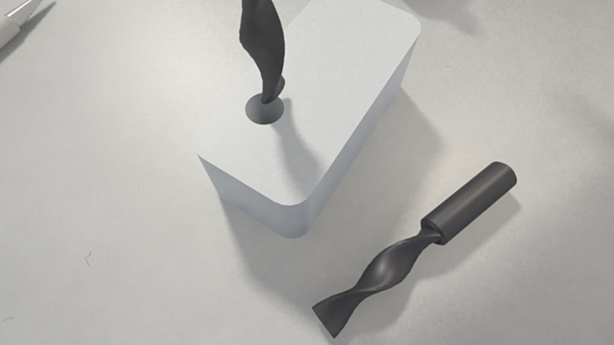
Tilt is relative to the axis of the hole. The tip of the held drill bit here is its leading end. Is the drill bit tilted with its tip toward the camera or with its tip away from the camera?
It's tilted 2° with its tip toward the camera.
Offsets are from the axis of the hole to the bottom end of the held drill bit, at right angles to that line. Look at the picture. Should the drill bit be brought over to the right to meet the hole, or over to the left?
left
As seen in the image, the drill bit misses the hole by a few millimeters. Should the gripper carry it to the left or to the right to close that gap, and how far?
To the left, 3.1 mm
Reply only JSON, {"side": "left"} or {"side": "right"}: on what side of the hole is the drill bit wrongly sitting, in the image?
{"side": "right"}
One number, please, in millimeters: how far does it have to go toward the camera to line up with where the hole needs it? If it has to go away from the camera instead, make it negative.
+2.6 mm
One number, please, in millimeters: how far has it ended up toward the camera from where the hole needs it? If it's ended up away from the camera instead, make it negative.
-2.6 mm
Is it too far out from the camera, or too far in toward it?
Too far out from the camera, 2.6 mm.
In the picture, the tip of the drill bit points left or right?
right
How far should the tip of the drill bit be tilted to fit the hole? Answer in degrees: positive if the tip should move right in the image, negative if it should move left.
-4°
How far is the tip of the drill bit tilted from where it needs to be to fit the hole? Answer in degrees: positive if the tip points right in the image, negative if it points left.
+4°
